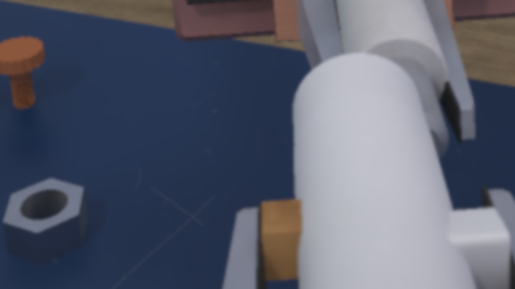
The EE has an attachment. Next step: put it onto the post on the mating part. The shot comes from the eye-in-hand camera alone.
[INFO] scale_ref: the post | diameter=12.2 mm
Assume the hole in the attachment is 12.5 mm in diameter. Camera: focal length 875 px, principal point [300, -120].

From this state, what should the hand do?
Move the attachment 8.6 mm to the right and 11.9 mm away from the viewer. Then push it straight on.
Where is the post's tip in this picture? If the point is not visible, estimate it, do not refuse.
[416, 147]
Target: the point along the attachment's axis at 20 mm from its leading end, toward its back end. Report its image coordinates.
[368, 185]
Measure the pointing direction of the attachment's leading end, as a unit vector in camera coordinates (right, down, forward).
[-0.03, -0.33, 0.94]
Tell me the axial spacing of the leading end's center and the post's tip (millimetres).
2.3
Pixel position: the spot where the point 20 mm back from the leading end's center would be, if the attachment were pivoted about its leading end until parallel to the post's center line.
[368, 185]
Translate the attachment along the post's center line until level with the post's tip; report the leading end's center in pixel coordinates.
[354, 100]
